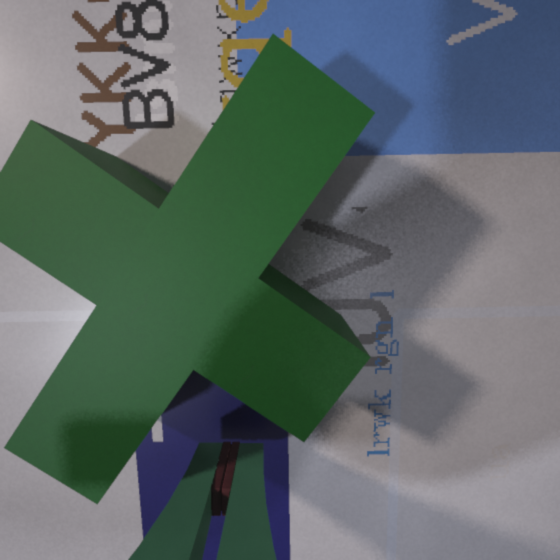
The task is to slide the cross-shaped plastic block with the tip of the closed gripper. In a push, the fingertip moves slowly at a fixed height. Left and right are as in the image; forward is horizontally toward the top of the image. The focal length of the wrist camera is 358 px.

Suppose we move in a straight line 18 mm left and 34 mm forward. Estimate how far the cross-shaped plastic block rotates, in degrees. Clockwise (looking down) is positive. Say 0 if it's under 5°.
32

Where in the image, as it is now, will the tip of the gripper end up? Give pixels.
[142, 300]

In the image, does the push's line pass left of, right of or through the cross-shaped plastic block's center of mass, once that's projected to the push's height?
Left of it

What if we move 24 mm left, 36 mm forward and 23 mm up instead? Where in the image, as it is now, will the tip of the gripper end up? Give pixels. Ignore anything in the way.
[39, 321]

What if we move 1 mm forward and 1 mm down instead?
[232, 446]
